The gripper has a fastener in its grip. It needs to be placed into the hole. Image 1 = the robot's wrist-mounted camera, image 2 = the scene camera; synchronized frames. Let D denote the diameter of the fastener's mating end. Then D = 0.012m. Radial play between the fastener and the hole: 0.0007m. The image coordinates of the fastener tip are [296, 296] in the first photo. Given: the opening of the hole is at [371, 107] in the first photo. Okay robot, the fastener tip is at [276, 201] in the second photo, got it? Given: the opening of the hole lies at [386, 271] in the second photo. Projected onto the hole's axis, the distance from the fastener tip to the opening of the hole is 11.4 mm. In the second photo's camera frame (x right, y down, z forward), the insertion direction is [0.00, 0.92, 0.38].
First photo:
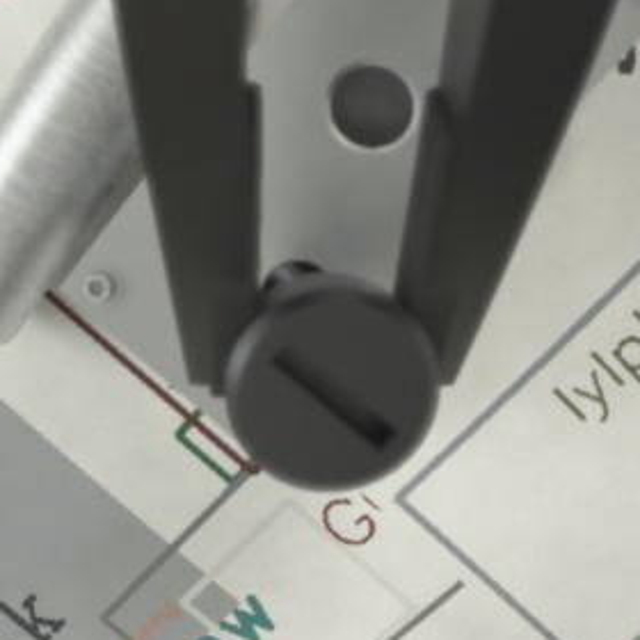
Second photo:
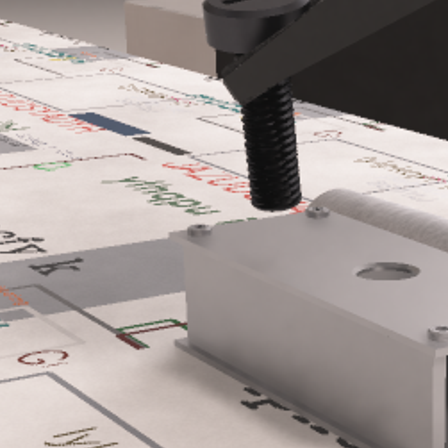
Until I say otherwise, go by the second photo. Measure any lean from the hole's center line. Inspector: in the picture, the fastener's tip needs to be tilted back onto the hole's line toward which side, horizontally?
Left

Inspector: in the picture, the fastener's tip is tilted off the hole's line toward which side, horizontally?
Right

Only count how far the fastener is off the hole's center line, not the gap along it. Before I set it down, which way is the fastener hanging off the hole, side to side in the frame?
Left

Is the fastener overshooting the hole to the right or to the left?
left

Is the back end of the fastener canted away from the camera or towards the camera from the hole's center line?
Towards

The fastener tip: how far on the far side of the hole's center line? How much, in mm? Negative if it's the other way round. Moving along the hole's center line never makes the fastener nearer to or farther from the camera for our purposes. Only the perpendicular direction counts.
18.5

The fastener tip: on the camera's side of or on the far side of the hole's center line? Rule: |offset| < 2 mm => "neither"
Far side
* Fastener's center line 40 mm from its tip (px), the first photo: [327, 376]
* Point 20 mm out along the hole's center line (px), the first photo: [365, 109]
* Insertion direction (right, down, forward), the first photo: [0.18, -0.36, 0.91]
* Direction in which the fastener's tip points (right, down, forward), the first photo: [-0.02, -0.37, 0.93]
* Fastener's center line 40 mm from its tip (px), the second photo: [258, 28]
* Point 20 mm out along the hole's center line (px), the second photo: [386, 180]
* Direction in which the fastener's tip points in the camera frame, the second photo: [0.05, 0.83, 0.56]
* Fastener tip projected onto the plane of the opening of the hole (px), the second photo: [277, 250]
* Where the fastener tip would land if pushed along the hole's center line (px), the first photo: [305, 281]
